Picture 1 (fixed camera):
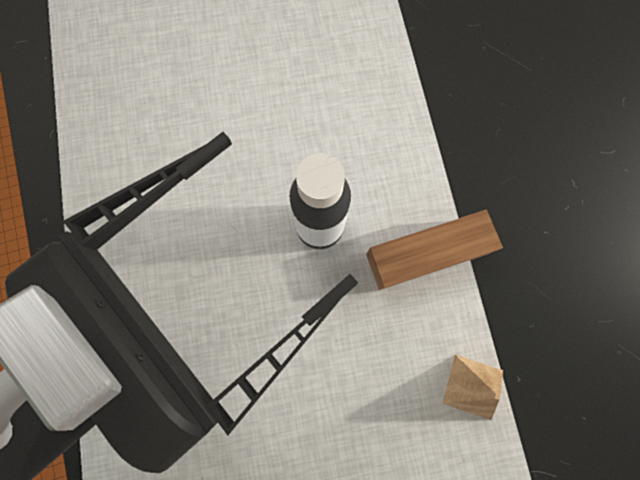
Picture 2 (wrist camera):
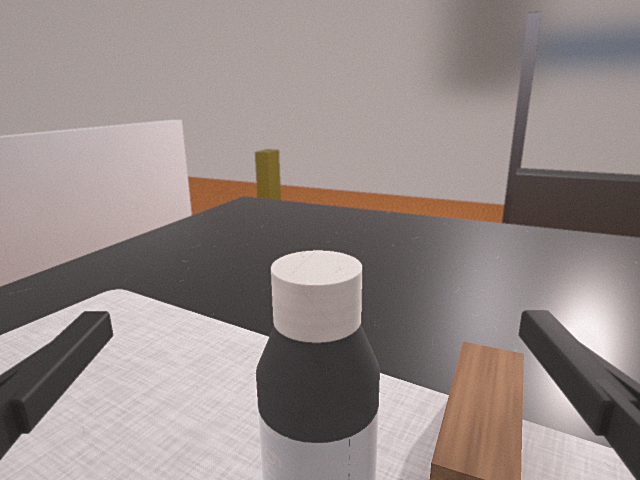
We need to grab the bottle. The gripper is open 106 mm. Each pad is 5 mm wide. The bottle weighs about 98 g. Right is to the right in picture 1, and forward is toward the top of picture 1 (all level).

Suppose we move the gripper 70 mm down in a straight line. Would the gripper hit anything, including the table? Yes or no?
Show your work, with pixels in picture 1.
Path of the gripper's tip: (288, 205) to (295, 232)
Height above the table: 115 mm to 45 mm
Nothing is in the way.
Answer: No
